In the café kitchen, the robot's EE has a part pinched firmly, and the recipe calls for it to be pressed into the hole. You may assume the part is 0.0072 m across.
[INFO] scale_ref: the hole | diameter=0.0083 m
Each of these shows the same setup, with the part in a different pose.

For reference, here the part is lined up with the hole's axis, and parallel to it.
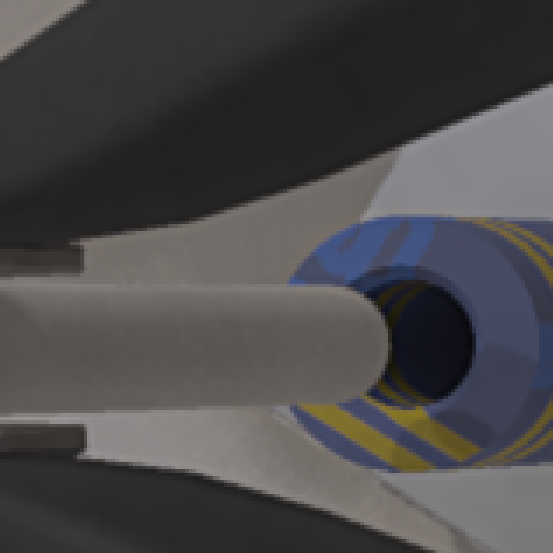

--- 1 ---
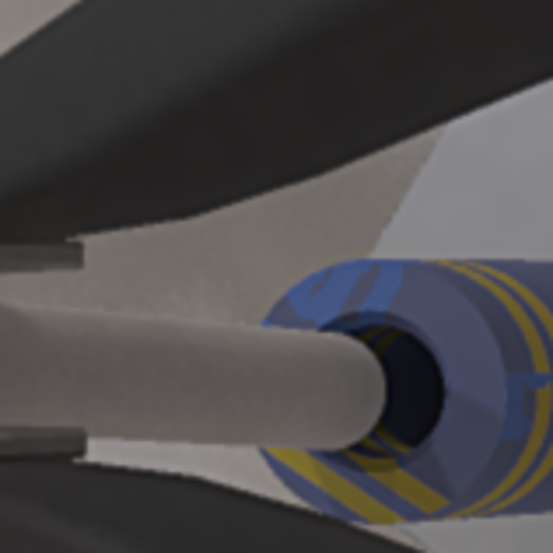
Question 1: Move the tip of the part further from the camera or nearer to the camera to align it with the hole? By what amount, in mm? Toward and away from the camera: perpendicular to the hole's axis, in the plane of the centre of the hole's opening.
Nearer, 1.6 mm

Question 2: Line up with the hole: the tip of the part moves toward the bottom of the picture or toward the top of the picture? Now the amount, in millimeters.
Down, 0.1 mm

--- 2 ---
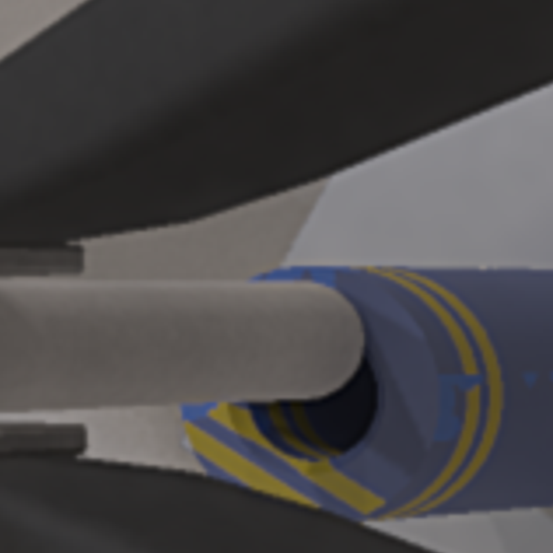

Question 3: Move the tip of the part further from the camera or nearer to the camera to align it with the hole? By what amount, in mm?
Further, 0.6 mm

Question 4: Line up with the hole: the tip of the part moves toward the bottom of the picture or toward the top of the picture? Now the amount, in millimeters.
Down, 3.5 mm

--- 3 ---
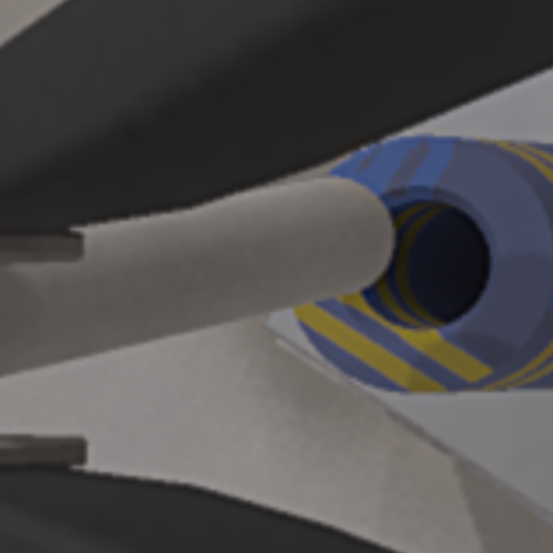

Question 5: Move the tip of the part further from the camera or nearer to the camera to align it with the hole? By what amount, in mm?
Nearer, 0.1 mm

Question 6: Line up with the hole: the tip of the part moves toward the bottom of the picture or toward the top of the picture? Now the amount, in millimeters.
Down, 1.7 mm

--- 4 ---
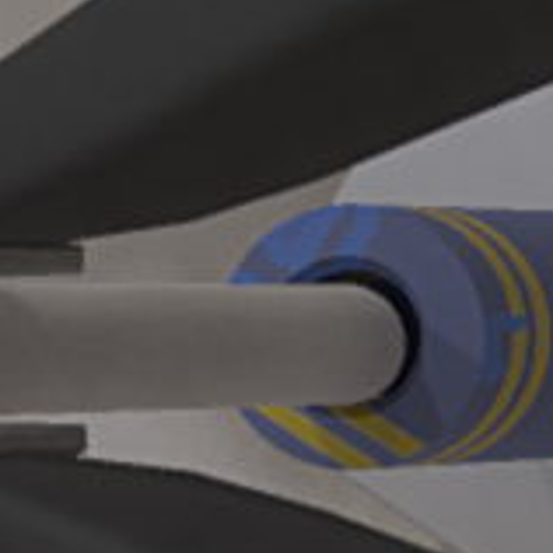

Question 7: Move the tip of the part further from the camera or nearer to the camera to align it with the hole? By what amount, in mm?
Further, 0.1 mm

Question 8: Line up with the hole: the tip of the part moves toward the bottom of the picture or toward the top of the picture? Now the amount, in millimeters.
Up, 0.4 mm

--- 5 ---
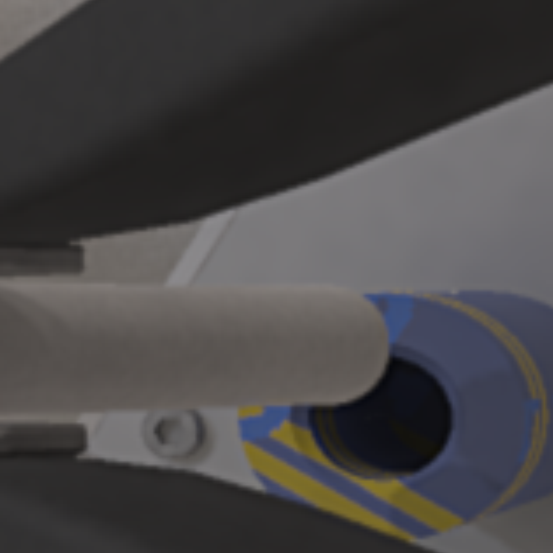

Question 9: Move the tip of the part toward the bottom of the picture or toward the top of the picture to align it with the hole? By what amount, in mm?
Down, 5.0 mm

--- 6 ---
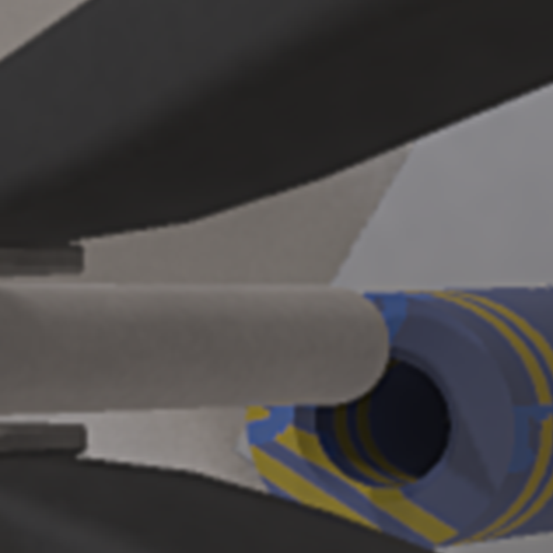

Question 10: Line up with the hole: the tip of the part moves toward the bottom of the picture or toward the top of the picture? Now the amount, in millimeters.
Down, 5.0 mm
